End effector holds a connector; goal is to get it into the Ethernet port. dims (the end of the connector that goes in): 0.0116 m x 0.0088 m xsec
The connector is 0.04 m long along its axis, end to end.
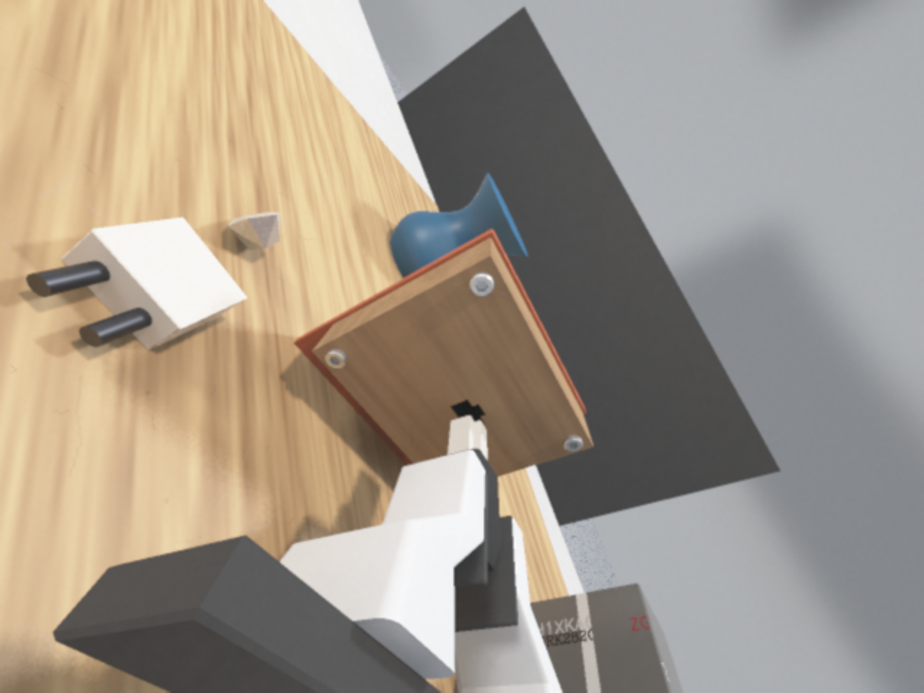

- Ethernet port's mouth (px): (467, 415)
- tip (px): (467, 429)
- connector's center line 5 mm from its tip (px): (467, 441)
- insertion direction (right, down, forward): [0.07, -0.52, 0.85]
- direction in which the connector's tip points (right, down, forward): [0.05, -0.56, 0.83]
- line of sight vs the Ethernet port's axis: 43°
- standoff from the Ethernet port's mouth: 5 mm
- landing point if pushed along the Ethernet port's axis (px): (468, 418)
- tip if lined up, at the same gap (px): (466, 426)
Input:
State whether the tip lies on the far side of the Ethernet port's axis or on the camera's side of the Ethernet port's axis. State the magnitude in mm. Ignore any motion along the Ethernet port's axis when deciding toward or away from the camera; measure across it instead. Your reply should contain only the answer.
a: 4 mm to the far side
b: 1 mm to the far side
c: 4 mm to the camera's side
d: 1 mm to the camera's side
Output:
b
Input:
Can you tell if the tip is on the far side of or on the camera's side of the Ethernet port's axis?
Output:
far side
